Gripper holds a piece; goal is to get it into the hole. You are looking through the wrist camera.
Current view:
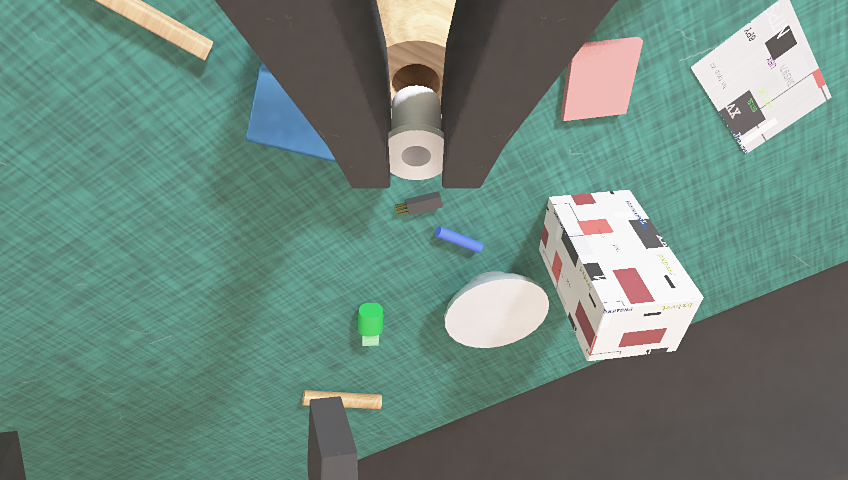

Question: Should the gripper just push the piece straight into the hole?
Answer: Yes. It's lined up and straight, so guide it straight in.
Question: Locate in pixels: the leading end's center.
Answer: (416, 105)
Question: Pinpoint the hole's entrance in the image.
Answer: (416, 87)
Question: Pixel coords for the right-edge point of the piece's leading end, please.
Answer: (440, 105)
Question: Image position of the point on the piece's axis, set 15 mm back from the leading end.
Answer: (416, 152)
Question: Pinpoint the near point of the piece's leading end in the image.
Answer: (416, 85)
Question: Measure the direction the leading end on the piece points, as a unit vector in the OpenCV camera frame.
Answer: [0.00, -0.82, 0.57]
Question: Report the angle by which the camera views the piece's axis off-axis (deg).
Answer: 41 degrees
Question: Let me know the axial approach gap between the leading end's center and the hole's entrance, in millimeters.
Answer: 6 mm
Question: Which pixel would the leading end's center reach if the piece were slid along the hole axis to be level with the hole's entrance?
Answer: (416, 87)
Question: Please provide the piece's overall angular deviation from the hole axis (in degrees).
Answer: 0 degrees
